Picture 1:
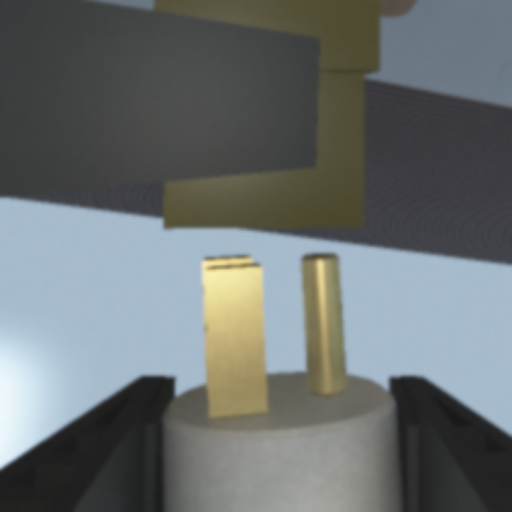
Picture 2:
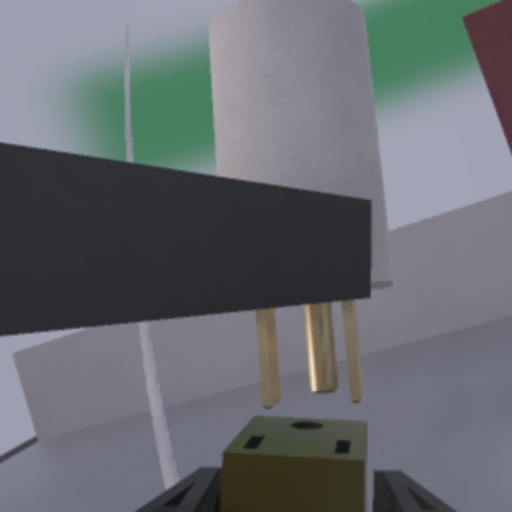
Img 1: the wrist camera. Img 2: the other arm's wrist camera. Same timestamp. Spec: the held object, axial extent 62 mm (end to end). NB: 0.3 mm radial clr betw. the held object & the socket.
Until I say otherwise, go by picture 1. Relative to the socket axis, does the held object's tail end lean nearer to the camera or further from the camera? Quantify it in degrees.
Nearer, 6 degrees

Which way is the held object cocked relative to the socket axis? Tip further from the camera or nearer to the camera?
Further

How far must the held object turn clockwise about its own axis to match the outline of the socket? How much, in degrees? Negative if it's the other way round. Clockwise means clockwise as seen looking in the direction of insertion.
-3

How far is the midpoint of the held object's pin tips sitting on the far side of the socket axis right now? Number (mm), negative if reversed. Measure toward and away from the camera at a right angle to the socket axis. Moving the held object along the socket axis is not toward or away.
2

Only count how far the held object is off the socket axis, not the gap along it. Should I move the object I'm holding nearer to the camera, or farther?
I should move it nearer.

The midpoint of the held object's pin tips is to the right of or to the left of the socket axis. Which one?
Right

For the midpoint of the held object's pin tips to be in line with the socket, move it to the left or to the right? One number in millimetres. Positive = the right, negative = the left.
-1

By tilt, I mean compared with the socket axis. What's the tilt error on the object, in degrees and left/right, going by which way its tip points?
3° left

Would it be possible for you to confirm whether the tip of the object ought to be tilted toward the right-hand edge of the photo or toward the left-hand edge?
It ought to be tilted toward the right-hand edge.
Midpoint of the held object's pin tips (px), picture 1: (272, 257)
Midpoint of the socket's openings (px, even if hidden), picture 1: (260, 215)
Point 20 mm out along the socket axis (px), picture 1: (258, 391)
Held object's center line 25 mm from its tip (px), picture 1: (282, 485)
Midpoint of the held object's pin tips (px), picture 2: (319, 397)
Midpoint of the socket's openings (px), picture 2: (302, 435)
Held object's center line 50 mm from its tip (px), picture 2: (293, 90)
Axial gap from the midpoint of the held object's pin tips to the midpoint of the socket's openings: 5 mm
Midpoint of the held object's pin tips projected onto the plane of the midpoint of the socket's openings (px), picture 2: (318, 433)
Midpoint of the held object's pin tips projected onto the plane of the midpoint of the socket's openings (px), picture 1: (272, 212)

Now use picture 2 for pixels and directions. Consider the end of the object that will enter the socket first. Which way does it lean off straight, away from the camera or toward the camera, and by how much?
Toward the camera, 4°

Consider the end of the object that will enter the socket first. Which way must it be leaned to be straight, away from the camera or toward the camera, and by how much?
Away from the camera, 4°
